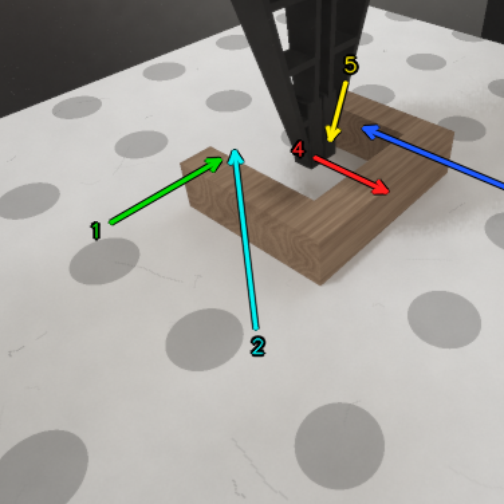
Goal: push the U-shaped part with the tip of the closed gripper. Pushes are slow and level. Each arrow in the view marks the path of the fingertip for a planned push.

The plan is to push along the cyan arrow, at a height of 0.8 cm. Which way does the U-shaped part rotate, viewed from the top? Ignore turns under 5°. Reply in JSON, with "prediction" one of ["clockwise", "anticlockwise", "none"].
{"prediction": "clockwise"}
